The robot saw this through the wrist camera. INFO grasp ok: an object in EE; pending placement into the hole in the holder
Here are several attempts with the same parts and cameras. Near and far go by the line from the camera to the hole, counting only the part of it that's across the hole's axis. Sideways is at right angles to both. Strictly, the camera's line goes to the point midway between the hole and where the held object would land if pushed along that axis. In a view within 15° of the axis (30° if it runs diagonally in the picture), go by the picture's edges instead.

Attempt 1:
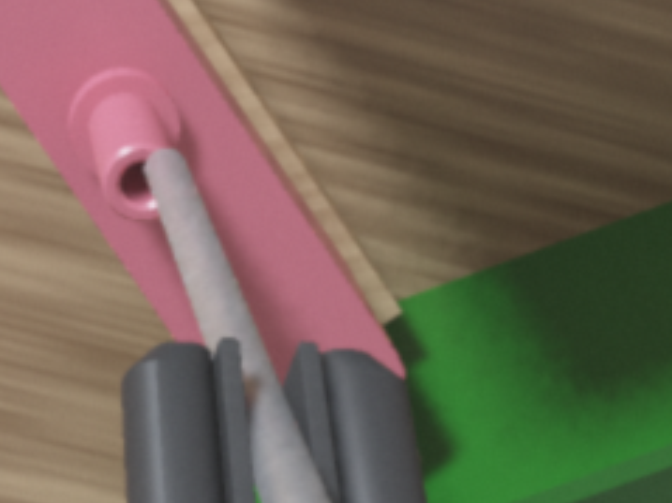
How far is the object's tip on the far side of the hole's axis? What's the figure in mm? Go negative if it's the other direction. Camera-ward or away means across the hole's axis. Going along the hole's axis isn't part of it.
-2.2
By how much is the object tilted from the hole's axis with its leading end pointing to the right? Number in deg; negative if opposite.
-1
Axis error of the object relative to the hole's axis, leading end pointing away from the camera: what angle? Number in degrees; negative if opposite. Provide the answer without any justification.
1
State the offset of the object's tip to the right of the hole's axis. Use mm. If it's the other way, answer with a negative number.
2.8
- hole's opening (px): (142, 184)

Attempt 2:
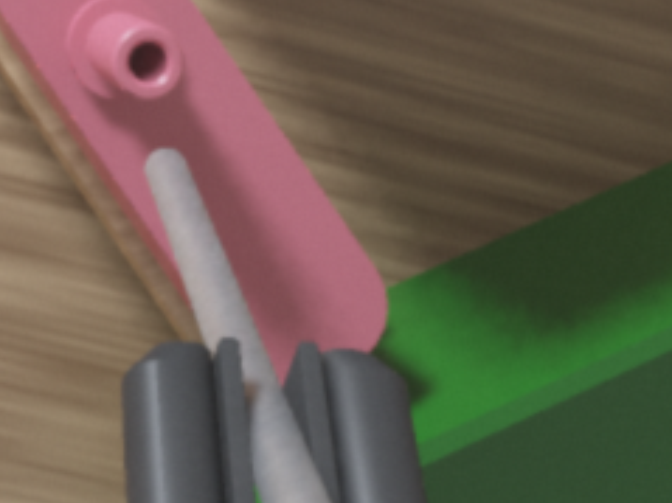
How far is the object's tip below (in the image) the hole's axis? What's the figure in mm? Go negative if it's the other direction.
8.4
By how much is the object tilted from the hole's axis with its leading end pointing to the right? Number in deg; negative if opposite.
5
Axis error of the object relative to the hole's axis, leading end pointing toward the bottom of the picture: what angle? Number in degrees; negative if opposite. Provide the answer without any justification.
-10
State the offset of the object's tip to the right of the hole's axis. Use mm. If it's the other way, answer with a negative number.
-2.2
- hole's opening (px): (149, 62)

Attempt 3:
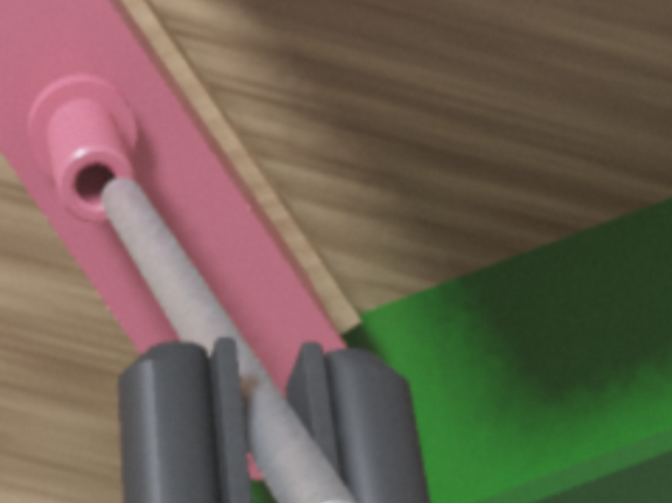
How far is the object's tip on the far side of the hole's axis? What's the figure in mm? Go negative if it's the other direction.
-0.9
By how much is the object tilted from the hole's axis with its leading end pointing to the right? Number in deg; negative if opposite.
-6
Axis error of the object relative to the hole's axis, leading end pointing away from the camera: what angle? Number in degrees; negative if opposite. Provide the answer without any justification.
2
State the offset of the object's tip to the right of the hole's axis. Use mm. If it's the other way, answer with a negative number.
2.1
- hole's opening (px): (96, 186)

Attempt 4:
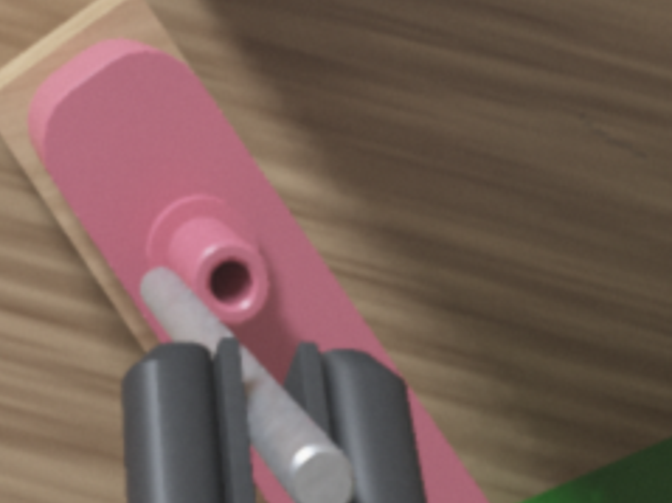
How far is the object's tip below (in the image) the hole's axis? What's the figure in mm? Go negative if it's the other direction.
-0.2
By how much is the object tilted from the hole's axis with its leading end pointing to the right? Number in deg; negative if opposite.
0
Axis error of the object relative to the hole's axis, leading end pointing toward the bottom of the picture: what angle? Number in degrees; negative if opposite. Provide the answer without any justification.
1
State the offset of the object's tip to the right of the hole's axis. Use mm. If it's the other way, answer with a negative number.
-7.7
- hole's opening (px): (231, 283)

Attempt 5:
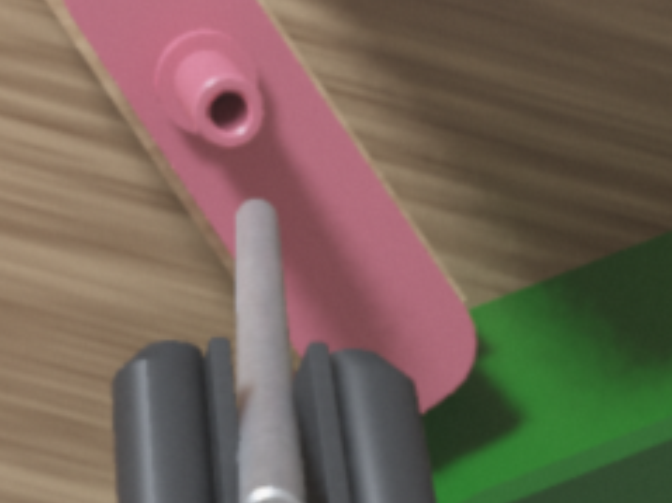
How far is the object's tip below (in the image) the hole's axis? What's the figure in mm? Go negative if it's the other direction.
6.4
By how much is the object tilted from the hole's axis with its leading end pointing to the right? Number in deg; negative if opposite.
9
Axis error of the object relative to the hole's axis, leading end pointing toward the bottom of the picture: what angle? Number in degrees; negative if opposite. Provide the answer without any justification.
0
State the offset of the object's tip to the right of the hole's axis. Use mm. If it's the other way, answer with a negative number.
-0.5
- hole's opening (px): (229, 112)

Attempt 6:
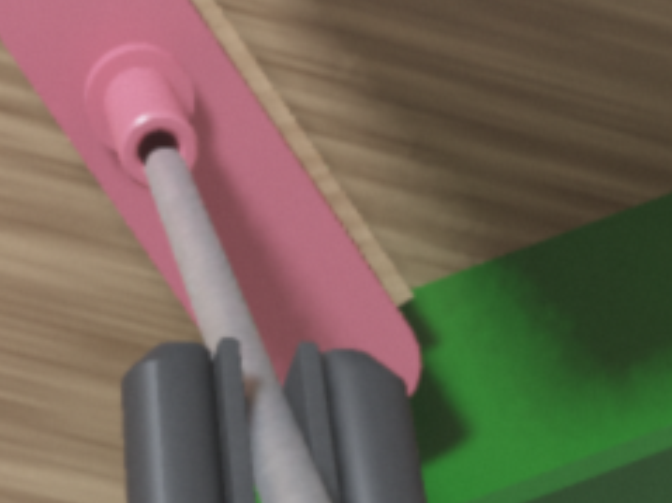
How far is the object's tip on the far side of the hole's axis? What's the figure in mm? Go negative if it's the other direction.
0.0
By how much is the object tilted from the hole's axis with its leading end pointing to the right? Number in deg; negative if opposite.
0
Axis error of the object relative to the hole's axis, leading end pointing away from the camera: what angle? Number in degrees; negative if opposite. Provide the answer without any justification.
0
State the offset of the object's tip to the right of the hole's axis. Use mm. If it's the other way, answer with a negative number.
0.0
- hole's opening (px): (159, 152)

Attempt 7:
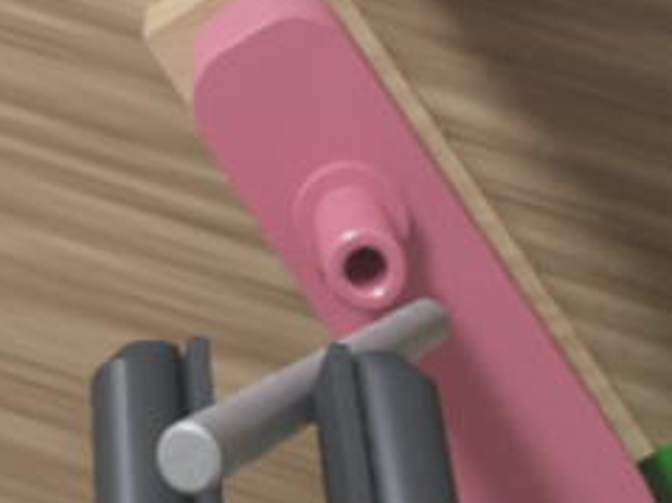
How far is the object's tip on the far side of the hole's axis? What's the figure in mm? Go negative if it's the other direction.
3.8
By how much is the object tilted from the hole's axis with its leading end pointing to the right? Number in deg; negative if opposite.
15
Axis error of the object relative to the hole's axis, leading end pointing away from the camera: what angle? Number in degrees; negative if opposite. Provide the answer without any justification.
18
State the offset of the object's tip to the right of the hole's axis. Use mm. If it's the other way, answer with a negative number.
4.1
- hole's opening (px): (367, 271)

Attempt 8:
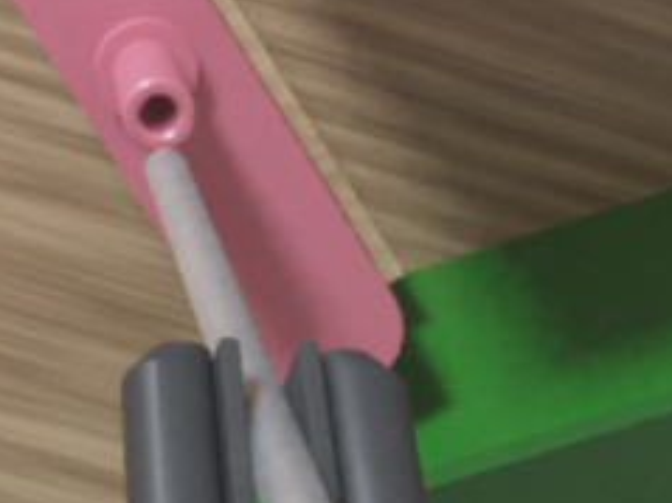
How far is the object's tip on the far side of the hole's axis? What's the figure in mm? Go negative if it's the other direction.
-0.9
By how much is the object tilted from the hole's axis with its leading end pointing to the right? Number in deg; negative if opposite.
-2
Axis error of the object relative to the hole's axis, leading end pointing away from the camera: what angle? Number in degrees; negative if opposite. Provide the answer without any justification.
-1
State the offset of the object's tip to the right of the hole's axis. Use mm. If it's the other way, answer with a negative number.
-1.0
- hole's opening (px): (159, 115)
